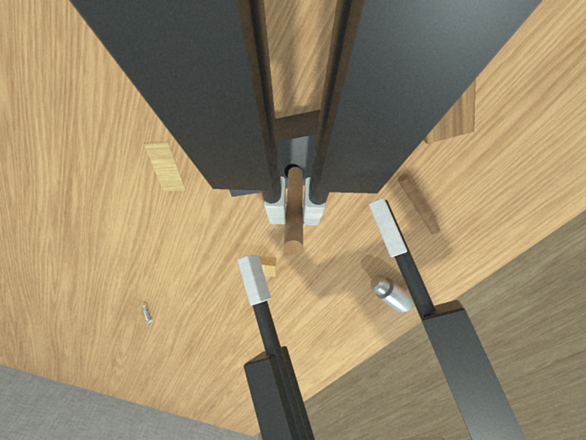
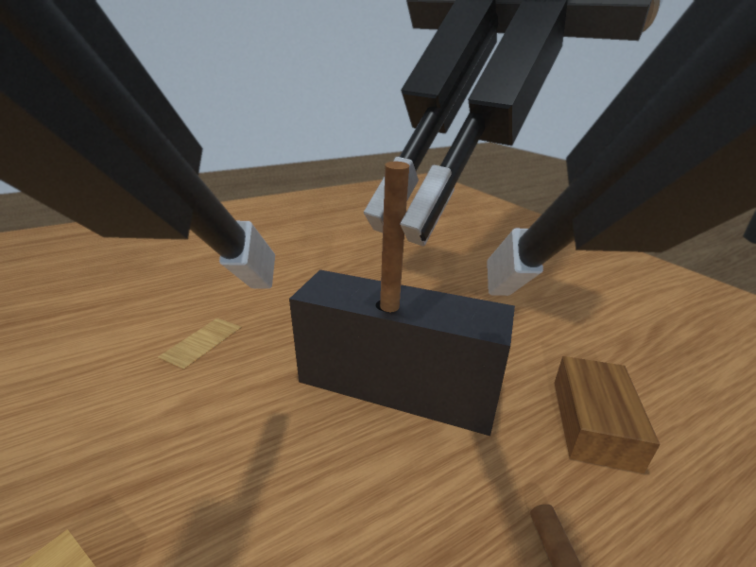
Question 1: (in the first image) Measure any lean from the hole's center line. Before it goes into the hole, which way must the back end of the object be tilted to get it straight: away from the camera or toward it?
The back end must be tilted 3° toward the camera.
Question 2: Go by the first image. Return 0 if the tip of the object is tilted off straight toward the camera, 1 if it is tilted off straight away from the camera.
0
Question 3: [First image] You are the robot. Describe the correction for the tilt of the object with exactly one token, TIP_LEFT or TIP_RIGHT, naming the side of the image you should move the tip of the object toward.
TIP_RIGHT
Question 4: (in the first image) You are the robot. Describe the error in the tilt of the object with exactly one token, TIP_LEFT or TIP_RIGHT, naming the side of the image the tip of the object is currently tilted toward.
TIP_LEFT
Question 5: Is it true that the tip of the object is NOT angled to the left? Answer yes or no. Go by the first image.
no
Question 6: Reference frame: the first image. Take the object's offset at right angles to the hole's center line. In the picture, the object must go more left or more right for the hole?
More left
